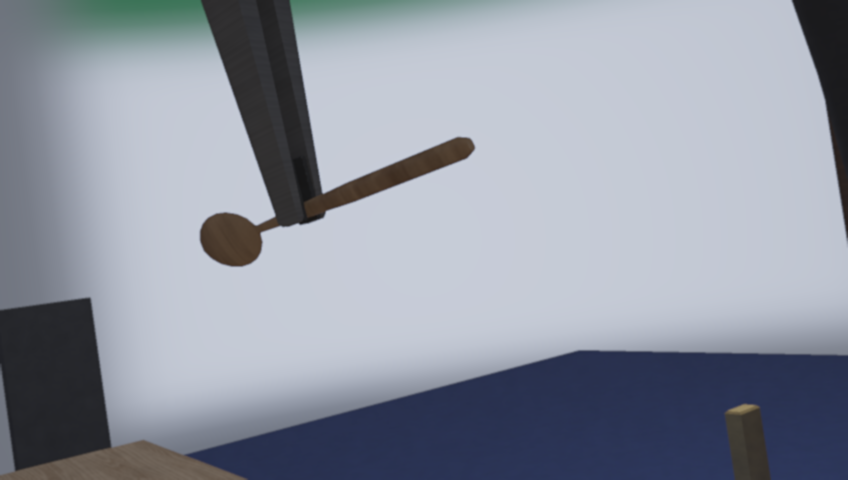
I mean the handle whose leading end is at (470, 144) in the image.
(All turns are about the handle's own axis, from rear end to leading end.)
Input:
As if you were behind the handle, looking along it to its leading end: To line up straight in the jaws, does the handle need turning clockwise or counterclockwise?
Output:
Counterclockwise
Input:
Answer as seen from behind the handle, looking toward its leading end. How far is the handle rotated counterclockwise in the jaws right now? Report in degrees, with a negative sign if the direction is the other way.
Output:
-24.4
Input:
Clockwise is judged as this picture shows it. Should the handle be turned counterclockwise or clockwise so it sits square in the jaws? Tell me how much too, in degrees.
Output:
Clockwise, 24.4 degrees
